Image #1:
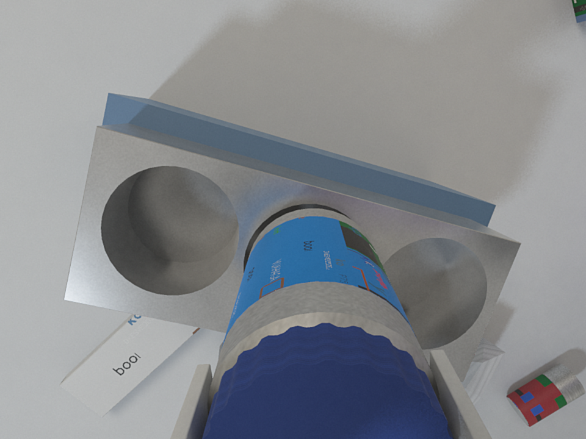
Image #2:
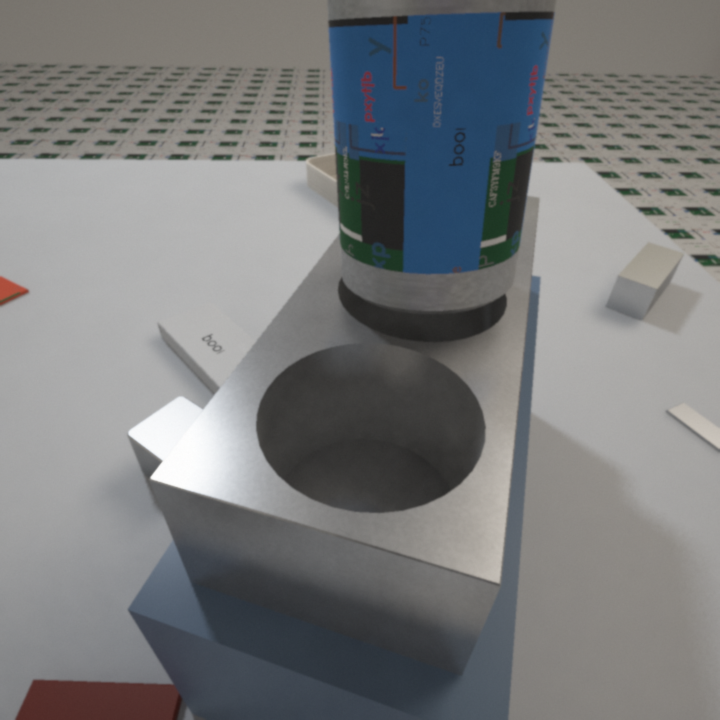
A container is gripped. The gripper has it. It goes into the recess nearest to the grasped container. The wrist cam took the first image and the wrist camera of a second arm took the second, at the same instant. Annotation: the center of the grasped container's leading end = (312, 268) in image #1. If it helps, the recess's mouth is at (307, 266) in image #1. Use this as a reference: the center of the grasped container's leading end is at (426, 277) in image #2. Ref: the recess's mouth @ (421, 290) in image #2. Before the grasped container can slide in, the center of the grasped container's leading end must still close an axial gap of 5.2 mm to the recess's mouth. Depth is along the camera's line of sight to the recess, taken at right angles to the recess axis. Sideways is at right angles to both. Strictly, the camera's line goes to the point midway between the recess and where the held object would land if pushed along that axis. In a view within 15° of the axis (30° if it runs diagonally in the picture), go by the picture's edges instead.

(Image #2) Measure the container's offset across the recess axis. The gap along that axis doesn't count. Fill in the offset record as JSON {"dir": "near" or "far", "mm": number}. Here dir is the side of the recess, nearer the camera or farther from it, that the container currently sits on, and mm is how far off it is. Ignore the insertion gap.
{"dir": "near", "mm": 1}
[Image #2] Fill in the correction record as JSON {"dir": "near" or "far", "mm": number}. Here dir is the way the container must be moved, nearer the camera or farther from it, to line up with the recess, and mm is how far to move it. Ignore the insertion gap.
{"dir": "far", "mm": 1}
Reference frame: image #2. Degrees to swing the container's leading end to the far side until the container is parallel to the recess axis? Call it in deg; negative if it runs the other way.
+7
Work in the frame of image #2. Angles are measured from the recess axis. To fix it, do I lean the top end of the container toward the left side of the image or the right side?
Right side
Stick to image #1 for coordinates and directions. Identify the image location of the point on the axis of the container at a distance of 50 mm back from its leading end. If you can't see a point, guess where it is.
(317, 341)
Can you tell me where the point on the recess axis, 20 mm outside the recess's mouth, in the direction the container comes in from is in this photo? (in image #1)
(315, 285)
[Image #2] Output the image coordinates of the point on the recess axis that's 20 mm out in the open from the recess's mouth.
(429, 229)
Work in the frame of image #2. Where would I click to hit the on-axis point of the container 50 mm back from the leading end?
(435, 87)
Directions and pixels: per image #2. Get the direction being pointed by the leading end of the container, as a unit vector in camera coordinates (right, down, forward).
[0.03, 0.84, 0.55]
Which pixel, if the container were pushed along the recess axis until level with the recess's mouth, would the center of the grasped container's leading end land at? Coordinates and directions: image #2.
(424, 292)
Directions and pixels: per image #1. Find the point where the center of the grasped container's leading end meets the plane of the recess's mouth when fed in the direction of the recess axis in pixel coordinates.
(310, 264)
